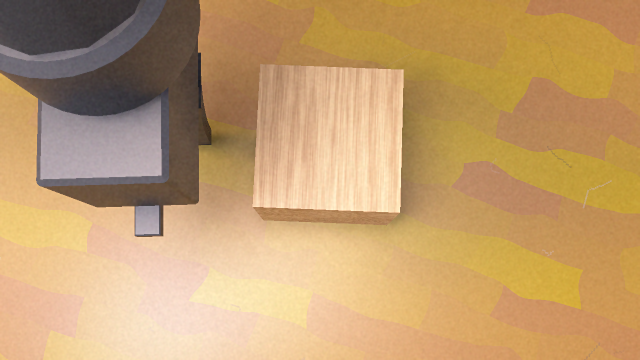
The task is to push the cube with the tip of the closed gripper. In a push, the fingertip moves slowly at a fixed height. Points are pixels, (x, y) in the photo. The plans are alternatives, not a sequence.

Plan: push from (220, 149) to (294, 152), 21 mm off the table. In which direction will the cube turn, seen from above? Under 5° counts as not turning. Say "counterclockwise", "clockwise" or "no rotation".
no rotation

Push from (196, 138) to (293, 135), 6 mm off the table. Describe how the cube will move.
It slides, and turns clockwise by about 10° (seen from above).

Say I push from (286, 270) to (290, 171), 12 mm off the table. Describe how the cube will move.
It slides, and turns clockwise by about 15° (seen from above).

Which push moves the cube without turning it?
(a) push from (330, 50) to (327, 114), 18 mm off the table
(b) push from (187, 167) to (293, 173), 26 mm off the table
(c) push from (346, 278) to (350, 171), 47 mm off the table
(a)

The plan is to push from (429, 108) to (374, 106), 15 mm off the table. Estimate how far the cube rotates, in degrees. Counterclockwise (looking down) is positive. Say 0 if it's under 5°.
17

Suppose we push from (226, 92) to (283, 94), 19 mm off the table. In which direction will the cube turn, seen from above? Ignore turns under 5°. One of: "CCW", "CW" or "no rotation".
CW

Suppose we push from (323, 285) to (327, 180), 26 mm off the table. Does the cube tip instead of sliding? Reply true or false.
false

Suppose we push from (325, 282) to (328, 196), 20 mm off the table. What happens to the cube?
It slides along with almost no turn.

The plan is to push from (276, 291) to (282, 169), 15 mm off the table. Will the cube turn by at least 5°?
Yes.

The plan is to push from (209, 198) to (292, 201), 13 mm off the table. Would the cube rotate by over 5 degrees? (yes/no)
yes
